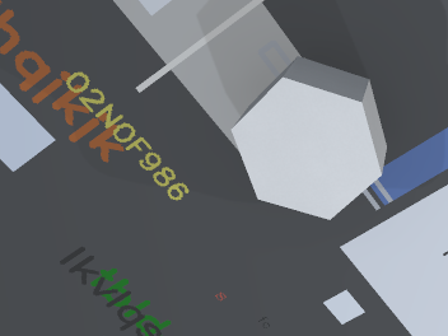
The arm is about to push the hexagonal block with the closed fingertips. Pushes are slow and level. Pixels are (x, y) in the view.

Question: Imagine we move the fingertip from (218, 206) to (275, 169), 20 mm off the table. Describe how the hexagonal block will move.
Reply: It slides along with almost no turn.
